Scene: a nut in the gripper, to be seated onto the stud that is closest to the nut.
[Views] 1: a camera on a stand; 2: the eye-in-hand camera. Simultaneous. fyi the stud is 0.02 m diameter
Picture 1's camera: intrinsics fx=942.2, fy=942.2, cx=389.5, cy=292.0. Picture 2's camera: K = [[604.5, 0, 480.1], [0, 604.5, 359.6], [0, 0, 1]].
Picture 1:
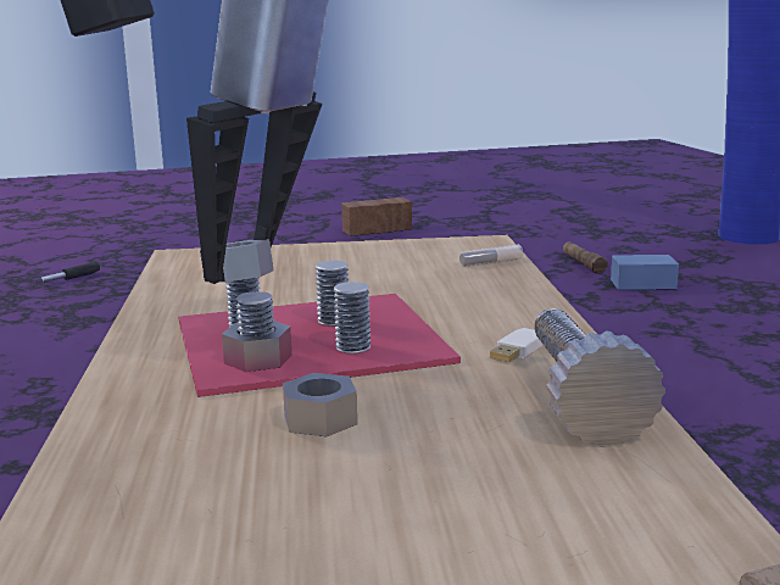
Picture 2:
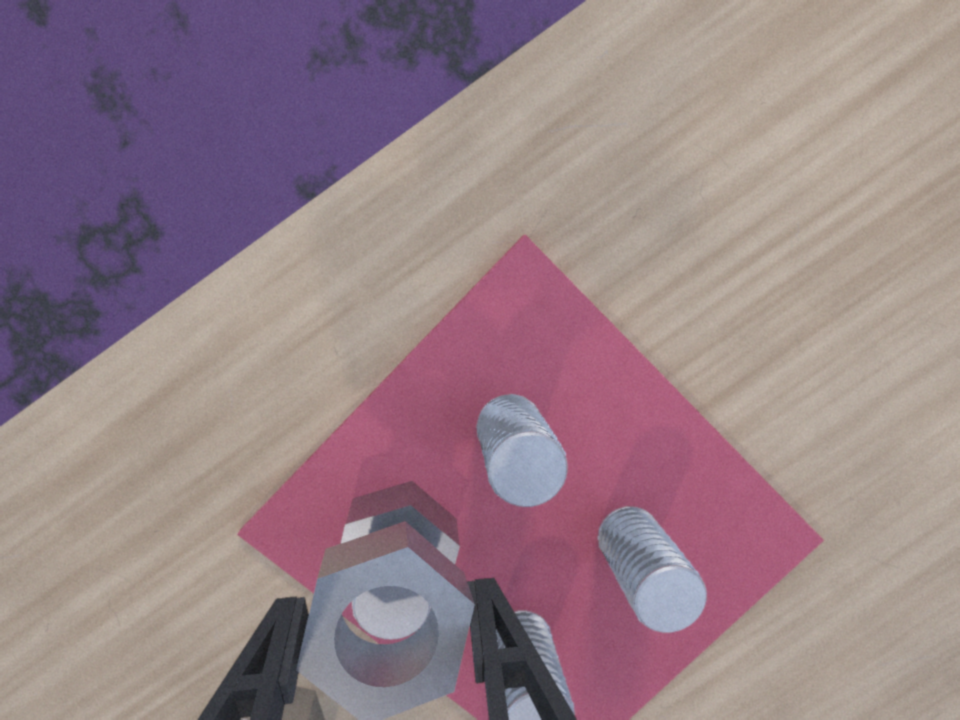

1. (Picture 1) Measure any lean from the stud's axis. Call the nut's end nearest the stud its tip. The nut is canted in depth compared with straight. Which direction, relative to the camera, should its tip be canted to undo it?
Away from the camera

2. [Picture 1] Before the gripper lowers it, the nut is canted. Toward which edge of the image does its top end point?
Left

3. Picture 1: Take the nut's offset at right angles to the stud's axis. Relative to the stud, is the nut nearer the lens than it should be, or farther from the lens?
Farther

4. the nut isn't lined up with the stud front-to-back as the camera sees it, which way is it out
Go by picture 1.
back, away from the camera

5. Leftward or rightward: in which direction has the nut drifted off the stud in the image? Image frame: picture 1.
Leftward

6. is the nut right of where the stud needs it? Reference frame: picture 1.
no

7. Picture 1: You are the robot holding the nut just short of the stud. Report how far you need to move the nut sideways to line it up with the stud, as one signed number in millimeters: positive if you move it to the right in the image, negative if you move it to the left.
+6.9 mm
